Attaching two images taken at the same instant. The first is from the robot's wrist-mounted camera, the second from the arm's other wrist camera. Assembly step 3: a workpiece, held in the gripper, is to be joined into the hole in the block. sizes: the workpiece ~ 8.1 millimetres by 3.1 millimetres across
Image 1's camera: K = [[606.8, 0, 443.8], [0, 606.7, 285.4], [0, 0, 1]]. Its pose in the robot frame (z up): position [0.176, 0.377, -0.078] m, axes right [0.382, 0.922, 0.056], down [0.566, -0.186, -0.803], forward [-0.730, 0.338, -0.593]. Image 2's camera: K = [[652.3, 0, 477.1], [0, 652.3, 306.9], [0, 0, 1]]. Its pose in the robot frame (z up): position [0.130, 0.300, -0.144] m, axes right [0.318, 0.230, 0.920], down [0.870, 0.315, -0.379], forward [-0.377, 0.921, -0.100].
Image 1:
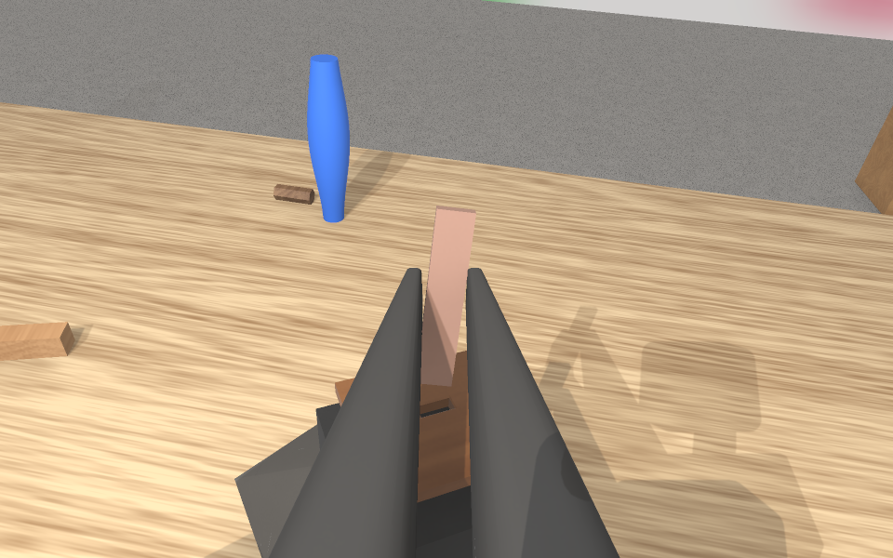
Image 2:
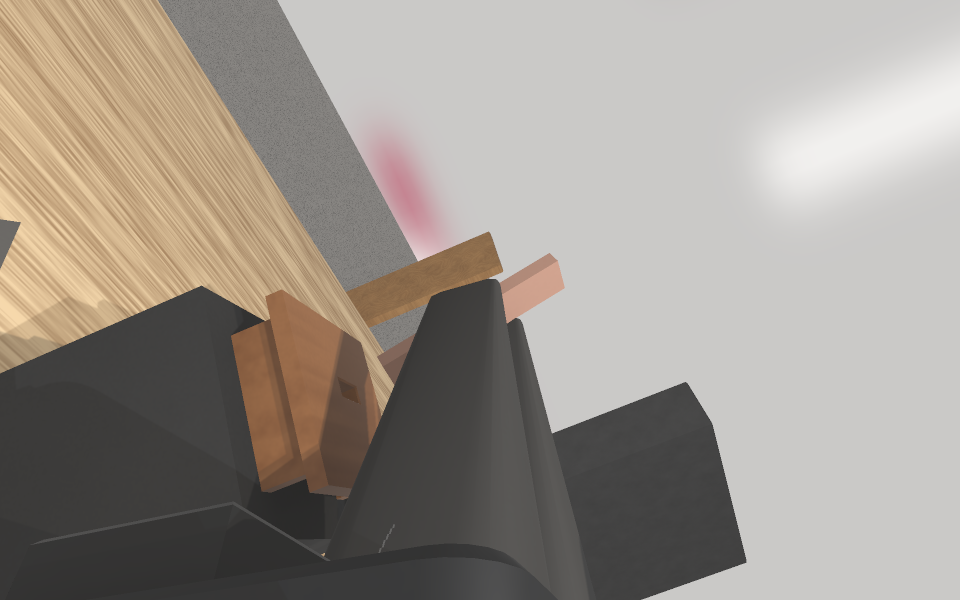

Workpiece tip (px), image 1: [433, 381]
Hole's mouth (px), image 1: [435, 406]
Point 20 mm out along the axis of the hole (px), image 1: [440, 343]
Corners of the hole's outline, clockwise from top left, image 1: [416, 405], [449, 396], [455, 407], [421, 416]
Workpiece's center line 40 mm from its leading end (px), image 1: [456, 209]
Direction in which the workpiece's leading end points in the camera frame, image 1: [-0.12, 0.93, 0.34]
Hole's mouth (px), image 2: [349, 391]
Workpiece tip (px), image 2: [387, 373]
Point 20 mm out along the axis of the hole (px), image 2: [442, 353]
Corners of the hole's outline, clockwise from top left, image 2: [338, 378], [355, 387], [360, 403], [342, 395]
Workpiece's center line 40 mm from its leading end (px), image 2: [557, 270]
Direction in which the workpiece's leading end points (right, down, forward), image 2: [-0.85, 0.51, -0.15]
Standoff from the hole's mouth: 9 mm
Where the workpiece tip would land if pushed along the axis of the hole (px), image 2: [347, 390]
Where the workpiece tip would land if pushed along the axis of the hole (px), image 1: [431, 407]

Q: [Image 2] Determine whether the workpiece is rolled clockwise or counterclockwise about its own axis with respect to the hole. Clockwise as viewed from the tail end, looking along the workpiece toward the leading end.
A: Clockwise

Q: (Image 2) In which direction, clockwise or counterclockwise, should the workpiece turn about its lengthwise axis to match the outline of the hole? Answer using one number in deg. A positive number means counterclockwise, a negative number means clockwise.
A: +22

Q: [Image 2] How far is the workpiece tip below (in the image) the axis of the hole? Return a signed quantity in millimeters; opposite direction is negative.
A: 0

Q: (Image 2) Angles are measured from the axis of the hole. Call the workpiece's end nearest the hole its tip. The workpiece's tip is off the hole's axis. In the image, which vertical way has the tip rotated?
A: Down

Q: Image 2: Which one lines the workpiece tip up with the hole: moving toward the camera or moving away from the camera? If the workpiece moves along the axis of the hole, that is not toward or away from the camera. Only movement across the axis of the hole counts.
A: Away

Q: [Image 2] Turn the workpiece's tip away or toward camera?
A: away
